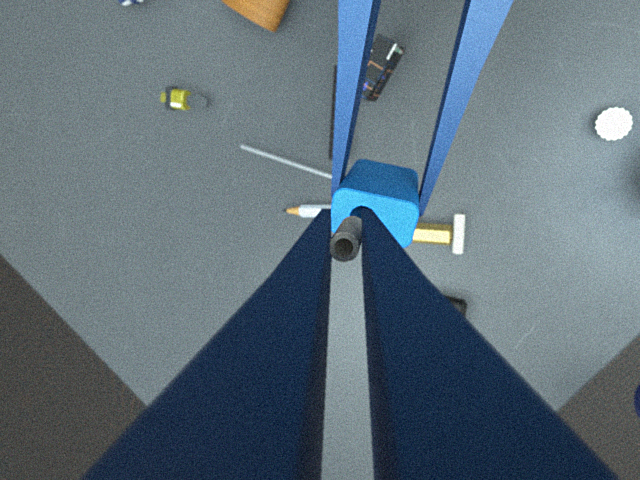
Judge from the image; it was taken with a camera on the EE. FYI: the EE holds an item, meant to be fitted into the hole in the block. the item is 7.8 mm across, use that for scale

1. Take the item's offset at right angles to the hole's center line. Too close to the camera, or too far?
Too close.
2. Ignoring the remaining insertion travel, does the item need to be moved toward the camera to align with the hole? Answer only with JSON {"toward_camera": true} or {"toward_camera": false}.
{"toward_camera": false}
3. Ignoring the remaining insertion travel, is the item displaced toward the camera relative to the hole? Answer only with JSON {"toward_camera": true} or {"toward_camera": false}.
{"toward_camera": true}
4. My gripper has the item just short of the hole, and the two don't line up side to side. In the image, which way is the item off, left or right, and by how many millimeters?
Left, 1.7 mm
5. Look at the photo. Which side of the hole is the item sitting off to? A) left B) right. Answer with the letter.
A
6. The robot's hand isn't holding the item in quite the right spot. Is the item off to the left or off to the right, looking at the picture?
It's off to the left.
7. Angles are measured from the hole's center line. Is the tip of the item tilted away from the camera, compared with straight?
Yes
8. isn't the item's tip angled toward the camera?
no
